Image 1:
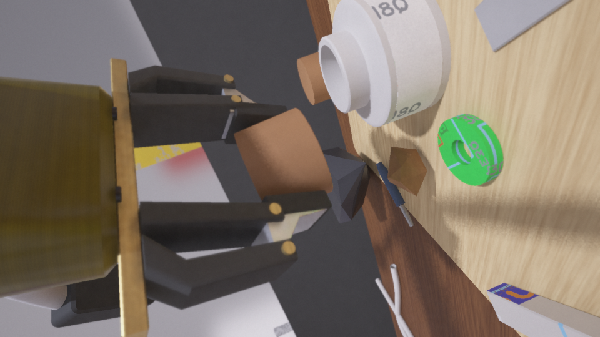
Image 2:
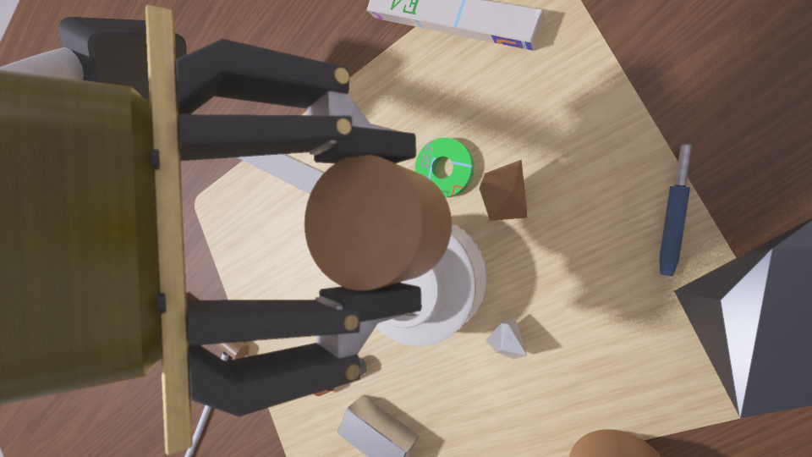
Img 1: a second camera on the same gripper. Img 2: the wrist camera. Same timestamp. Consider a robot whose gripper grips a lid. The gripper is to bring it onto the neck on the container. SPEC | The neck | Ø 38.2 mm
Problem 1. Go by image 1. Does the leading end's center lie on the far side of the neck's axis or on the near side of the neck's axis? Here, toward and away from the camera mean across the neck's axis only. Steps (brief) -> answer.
Image 1: leading end at (313, 150), neck at (332, 77)
Image 2: leading end at (399, 225), neck at (399, 287)
Let g be the gap along the axis, d the offset away from image 1's camera, and s the offset downward in image 1
s ≈ 29.8 mm
In image 1 it looks 19.0 mm out along the axis: 0.96 g + 0.28 d - 0.03 s = 19.0
In image 2 it looks -22.6 mm across the axis (down is positive): 0.86 d - 0.51 s = -22.6
Solving: g = 23.2 mm, d = -8.6 mm
So: Near side
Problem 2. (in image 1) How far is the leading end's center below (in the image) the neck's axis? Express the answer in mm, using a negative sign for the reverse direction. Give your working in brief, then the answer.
Leading end at (313, 150), neck at (332, 77)
Gap along the axis ≈ 23.2 mm
Pushed straight on, it lands at (357, 133)
Its miss has a component of 61.0 px toward the bottom of the picture
Scale that way ≈ 2.05 px/mm
Offset = 61.0 / 2.05 = 29.8 mm
So: 29.8
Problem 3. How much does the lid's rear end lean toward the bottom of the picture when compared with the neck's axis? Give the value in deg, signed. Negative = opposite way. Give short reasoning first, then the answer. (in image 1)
Leading end at (313, 150)
30 mm back along its center line: (255, 175)
If it were straight, that would be at (254, 173)
The difference has a component of 2.7 px toward the bottom of the picture
At about 2.11 px/mm, that's 2.7 / 2.11 = 1.3 mm
Its rear end leans asin(1.3 / 30) = 2° that way, so its leading end points toward the top of the picture
So: 2
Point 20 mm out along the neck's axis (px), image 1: (295, 91)
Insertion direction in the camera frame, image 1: [0.93, -0.36, 0.07]
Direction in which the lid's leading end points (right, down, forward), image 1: [0.91, -0.40, 0.09]
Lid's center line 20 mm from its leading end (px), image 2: (374, 223)
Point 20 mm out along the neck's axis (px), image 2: (379, 295)
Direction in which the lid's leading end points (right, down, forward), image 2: [0.40, 0.02, 0.91]
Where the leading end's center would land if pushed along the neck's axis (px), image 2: (420, 224)
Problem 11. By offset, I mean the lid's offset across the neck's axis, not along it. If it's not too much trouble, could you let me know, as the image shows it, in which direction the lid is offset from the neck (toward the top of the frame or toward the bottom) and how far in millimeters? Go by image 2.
Toward the top of the frame, 25.7 mm
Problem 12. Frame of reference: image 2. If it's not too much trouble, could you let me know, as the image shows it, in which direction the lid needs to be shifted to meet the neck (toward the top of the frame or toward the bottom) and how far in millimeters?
Toward the bottom of the frame, 25.7 mm
